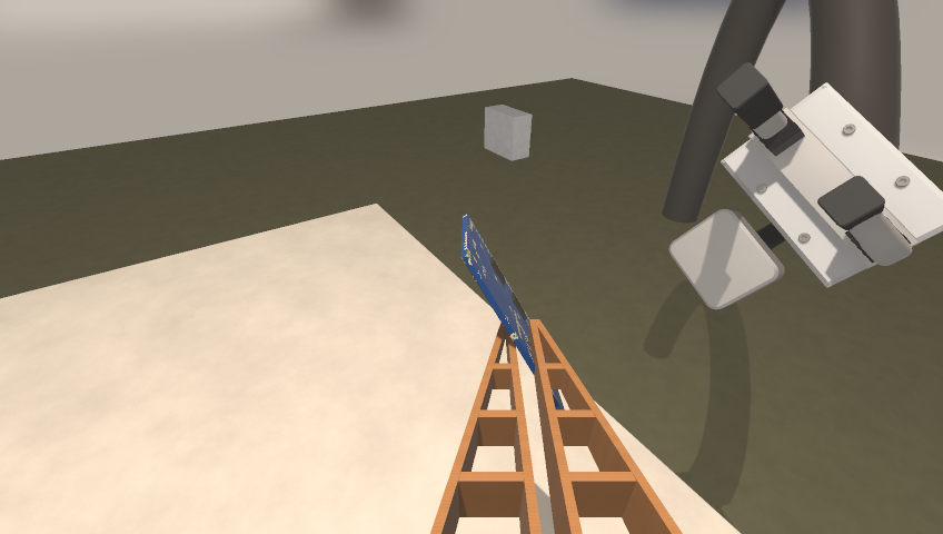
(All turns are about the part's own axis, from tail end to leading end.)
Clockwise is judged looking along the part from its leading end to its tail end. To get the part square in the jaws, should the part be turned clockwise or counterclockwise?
counterclockwise
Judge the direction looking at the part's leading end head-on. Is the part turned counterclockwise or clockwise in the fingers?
clockwise
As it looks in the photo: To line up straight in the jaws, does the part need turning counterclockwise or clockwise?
clockwise
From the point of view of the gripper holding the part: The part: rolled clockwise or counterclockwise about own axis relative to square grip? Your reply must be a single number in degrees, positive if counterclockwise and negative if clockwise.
+30
